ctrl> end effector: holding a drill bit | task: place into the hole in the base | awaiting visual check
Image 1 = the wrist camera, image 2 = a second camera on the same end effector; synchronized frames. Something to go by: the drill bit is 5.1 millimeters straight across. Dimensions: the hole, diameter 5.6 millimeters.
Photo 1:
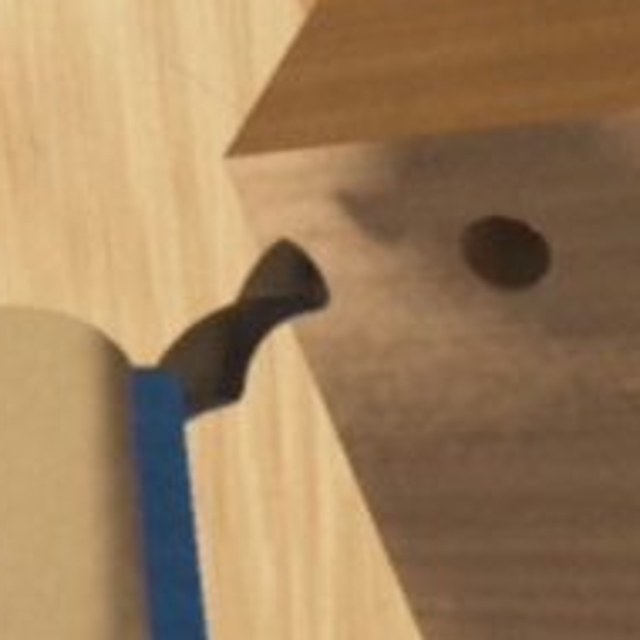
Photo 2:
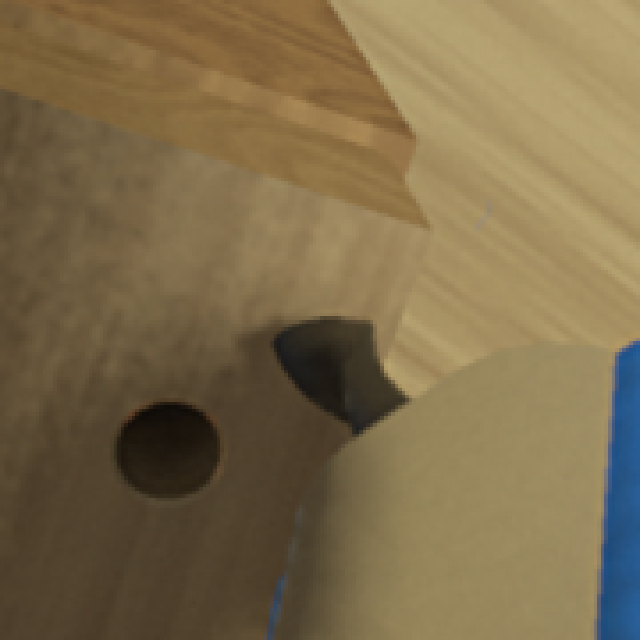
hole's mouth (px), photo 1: [504, 255]
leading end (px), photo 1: [302, 272]
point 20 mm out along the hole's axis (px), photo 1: [413, 471]
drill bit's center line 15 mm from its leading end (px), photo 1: [200, 378]
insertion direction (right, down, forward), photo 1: [0.41, -0.61, 0.68]
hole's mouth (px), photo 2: [169, 452]
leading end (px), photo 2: [319, 338]
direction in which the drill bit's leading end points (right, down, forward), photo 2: [-0.46, -0.33, 0.82]
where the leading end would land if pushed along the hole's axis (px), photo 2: [308, 306]
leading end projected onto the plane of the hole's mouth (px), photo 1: [333, 213]
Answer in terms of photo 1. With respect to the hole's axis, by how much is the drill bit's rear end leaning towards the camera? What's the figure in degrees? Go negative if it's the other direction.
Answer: 11
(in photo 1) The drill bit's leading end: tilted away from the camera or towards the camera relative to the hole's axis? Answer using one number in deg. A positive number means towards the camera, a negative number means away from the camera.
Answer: -11
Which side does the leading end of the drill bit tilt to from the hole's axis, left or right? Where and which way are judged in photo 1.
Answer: right
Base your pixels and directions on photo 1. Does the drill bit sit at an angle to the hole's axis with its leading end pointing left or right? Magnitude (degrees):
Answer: right, 8°
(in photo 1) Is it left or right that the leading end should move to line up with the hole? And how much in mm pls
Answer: right, 10.7 mm
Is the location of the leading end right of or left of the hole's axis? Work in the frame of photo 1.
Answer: left
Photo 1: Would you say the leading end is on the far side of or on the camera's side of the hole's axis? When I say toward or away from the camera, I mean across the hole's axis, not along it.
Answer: far side
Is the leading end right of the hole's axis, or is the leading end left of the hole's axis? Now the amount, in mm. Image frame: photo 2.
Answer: right, 9.0 mm
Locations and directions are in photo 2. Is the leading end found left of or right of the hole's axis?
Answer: right
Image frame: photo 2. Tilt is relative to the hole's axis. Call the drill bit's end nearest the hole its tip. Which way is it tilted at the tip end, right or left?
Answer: left
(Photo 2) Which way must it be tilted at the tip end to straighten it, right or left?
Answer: right
